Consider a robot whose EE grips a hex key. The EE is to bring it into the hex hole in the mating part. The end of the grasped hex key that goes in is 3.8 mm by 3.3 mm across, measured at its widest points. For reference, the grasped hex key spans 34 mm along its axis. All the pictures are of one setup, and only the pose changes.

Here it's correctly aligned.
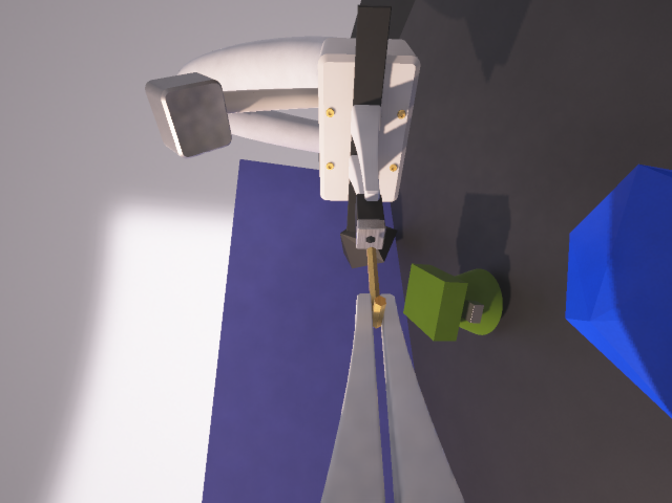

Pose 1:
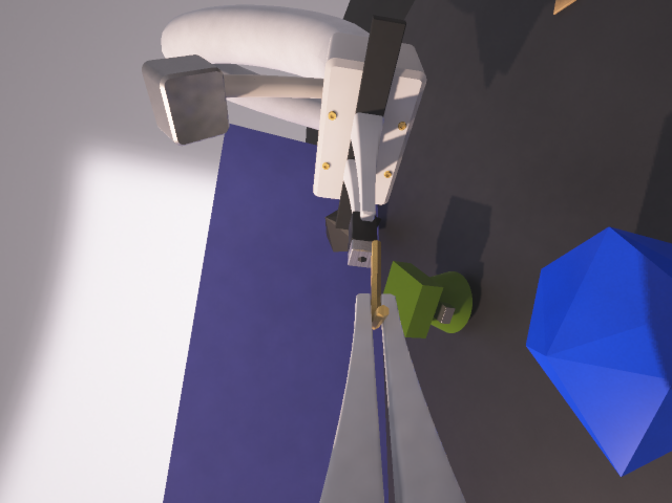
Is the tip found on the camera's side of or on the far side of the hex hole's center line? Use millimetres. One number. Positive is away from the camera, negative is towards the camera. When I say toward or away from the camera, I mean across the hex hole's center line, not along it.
-16.0
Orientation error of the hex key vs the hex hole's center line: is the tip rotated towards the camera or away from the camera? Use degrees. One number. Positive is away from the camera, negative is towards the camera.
-6
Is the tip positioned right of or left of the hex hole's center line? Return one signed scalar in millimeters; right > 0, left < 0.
+5.9
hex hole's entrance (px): [362, 259]
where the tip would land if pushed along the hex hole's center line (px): [376, 234]
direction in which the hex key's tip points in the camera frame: [0.08, -0.85, 0.52]

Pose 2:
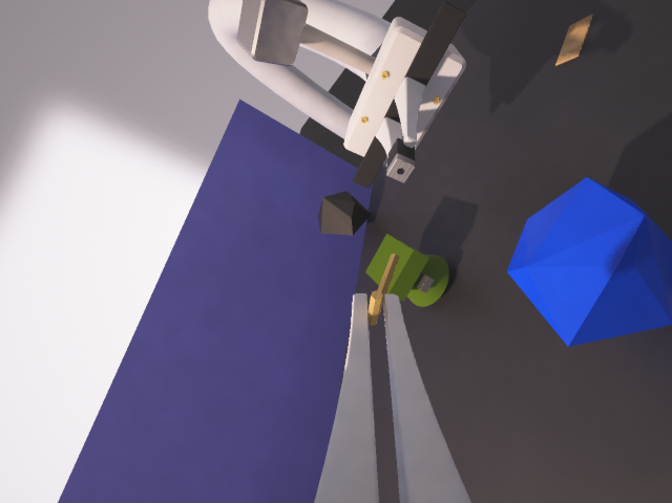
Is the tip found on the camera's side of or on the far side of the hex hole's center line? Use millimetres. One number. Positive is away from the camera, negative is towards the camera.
-1.2
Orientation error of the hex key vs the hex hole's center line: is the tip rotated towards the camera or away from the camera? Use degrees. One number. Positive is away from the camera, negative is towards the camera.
+7
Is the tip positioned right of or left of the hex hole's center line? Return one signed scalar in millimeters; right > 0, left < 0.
-1.9
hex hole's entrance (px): [400, 171]
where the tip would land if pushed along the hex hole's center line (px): [397, 169]
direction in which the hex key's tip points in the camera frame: [0.36, -0.61, 0.71]

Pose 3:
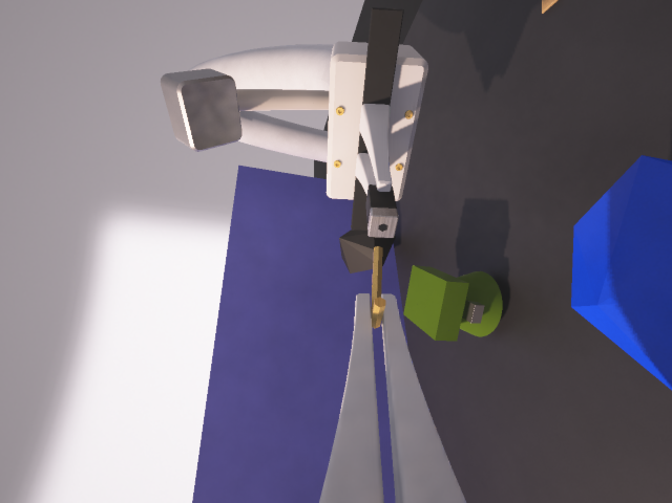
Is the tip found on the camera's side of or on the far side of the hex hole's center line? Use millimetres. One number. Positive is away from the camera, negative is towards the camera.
+0.4
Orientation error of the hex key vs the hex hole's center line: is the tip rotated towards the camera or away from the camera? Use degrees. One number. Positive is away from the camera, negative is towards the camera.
-3
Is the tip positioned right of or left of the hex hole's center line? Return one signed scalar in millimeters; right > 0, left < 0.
-3.0
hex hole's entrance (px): [383, 227]
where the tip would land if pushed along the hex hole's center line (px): [376, 229]
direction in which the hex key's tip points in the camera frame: [0.11, -0.74, 0.66]

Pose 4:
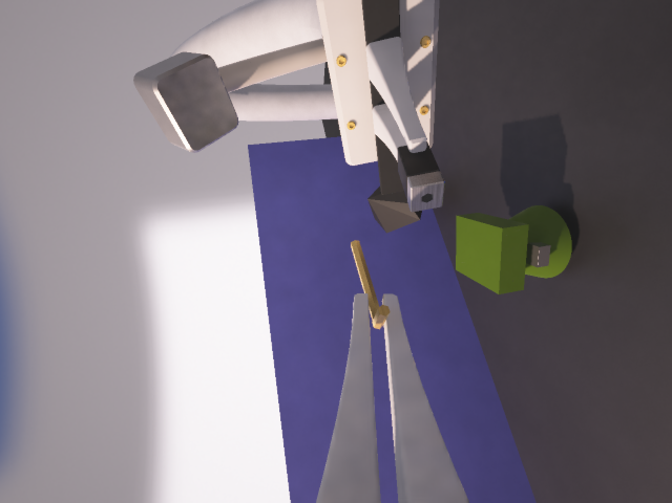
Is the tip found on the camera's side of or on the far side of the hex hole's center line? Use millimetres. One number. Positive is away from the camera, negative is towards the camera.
+12.1
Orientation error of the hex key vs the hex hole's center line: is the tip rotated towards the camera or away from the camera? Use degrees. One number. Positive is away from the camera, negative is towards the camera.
-10
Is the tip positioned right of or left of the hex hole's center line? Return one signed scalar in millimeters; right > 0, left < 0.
-28.8
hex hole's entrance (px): [427, 198]
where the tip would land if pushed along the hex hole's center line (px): [354, 239]
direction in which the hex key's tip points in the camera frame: [-0.22, -0.84, 0.49]

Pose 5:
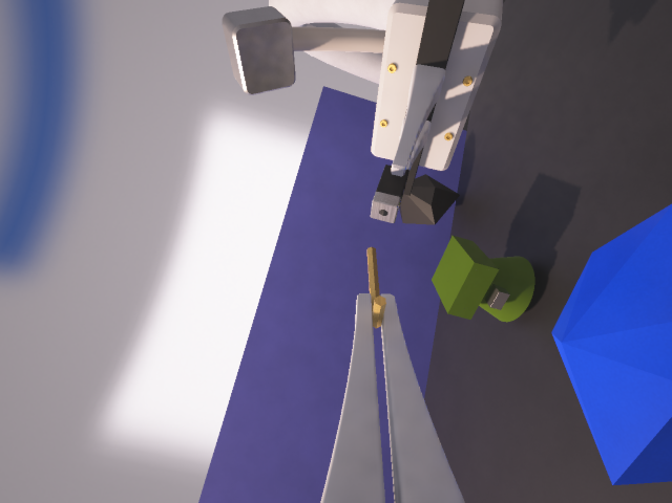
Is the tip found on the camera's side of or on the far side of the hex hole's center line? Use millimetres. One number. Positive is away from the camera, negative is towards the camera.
-1.5
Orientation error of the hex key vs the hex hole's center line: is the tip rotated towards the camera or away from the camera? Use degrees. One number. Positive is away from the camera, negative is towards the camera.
+13
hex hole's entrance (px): [383, 212]
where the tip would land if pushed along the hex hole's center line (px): [384, 210]
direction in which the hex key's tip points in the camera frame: [0.02, -0.73, 0.69]

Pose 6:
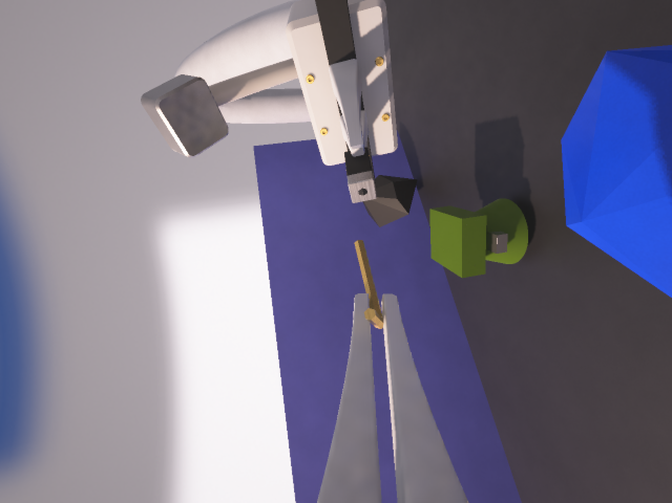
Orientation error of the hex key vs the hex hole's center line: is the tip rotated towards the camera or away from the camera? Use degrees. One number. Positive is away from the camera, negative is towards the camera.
-9
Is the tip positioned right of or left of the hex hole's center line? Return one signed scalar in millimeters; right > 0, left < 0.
-4.6
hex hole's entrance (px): [362, 191]
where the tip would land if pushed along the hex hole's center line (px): [352, 192]
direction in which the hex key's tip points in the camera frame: [-0.17, -0.85, 0.49]
